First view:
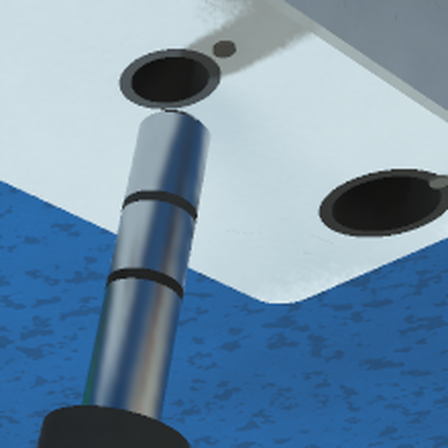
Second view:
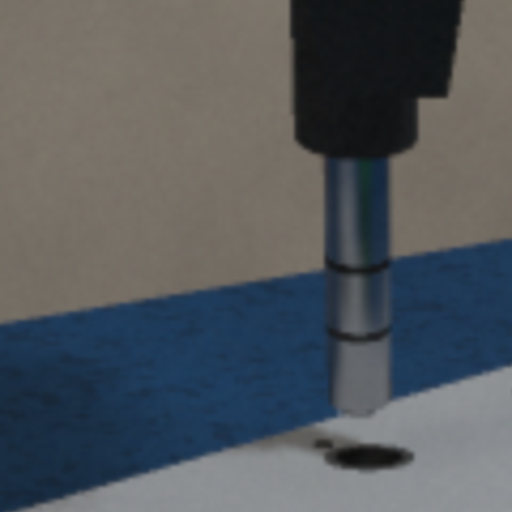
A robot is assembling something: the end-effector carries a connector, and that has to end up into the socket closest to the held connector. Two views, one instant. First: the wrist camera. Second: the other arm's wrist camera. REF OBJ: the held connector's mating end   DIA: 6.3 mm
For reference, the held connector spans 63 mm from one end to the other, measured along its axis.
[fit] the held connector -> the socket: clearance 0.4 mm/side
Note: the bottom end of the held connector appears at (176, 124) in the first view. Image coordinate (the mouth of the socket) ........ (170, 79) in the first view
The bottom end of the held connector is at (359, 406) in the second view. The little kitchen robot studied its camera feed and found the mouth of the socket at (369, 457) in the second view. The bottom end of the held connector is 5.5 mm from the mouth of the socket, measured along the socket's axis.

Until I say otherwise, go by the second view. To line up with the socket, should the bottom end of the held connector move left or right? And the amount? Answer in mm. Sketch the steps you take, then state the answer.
Tip at (359, 406), socket at (369, 457)
Gap along the axis ≈ 5.5 mm
Pushed straight in, it lands at (360, 457)
Its miss has a component of 8.4 px left
Scale that way ≈ 9.93 px/mm
Offset = 8.4 / 9.93 = 0.8 mm
=> 0.8 mm right

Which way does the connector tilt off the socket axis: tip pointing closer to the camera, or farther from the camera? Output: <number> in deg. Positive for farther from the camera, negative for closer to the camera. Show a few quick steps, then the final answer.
If it were straight, the connector would be seen about 74° from end-on
It's seen about 60° from end-on
Its tail end leans 74 - 60 = 14° closer to the camera, so its tip points farther from the camera
=> 14

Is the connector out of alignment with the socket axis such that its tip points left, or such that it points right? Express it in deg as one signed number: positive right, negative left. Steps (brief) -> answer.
Tip at (359, 406)
30 mm back along its center line: (356, 135)
If it were straight, that would be at (355, 114)
The difference has a component of 0.7 px right
At about 10.49 px/mm, that's 0.7 / 10.49 = 0.1 mm
Its tail end leans asin(0.1 / 30) = 0° that way
=> 0

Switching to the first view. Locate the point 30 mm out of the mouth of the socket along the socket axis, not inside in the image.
(200, 384)

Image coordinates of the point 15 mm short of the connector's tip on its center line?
(148, 271)

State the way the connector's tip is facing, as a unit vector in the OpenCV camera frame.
[0.22, -0.85, 0.49]

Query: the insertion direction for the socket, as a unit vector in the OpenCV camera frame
[-0.02, -0.86, 0.50]

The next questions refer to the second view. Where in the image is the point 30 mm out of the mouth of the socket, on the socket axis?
(364, 169)

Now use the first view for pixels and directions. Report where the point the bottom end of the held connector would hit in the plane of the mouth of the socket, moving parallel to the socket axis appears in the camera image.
(171, 74)
